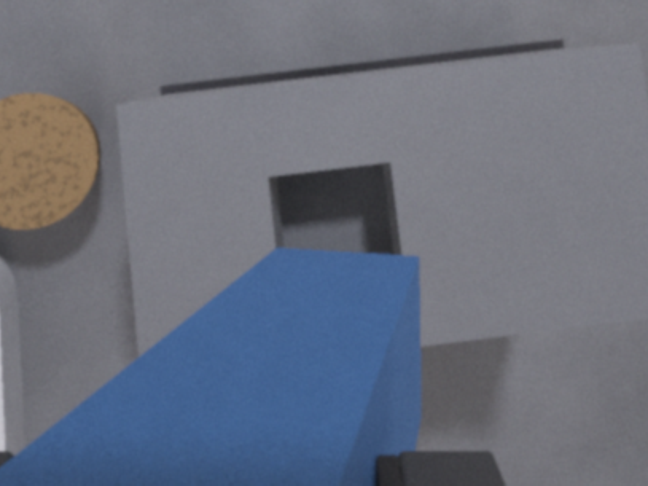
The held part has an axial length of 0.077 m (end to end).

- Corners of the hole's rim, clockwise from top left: [268, 176], [390, 162], [406, 288], [281, 303]
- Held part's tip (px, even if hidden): [347, 326]
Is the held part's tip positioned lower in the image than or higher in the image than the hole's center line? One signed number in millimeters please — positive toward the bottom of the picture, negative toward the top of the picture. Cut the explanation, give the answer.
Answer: 5
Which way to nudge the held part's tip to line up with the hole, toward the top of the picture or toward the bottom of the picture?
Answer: Up
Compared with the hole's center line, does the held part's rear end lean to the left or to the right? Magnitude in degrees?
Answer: Left, 13 deg
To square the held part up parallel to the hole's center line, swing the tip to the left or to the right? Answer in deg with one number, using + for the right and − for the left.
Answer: -13
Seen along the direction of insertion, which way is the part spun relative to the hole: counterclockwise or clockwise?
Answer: It's spun clockwise.
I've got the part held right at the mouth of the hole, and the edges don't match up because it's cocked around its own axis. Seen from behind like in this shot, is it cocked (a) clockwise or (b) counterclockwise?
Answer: a
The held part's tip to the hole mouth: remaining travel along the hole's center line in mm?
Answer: Unclear from nearly end-on: roughly 27 to 42 mm. A side view would settle it.
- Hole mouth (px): [336, 232]
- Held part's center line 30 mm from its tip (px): [291, 428]
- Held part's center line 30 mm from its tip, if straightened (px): [359, 442]
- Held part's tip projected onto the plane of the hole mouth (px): [340, 260]
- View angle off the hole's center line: 14 deg
